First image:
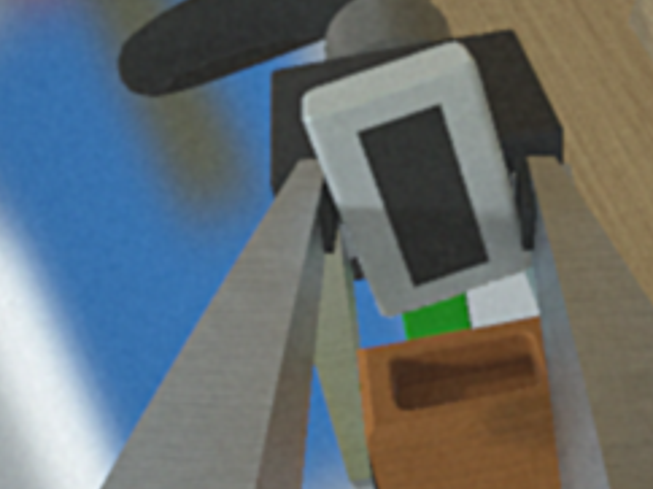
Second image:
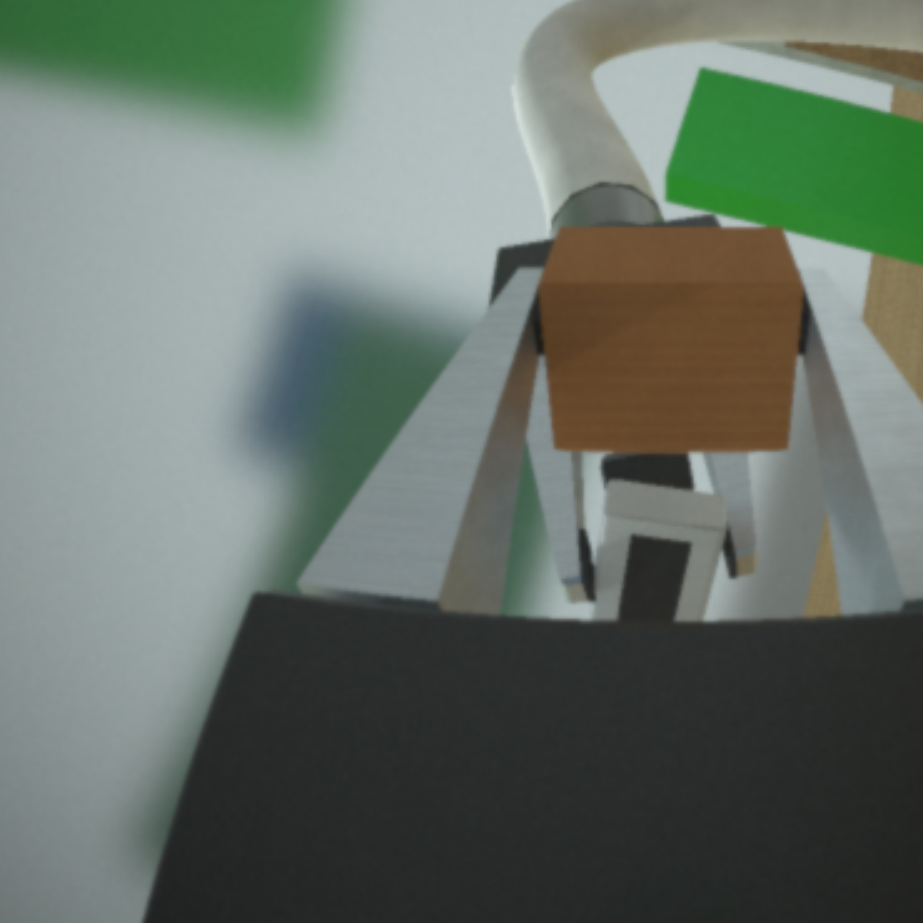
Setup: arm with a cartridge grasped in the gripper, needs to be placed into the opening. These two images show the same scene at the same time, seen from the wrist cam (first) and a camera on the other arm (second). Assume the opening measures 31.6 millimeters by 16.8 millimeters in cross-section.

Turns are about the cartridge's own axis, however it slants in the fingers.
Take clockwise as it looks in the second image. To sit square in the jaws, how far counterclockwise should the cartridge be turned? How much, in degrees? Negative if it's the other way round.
9

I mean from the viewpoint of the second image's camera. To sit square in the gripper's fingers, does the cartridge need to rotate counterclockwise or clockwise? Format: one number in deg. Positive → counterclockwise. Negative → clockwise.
9

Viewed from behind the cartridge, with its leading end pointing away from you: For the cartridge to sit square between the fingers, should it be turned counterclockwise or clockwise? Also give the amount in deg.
Clockwise, 9°
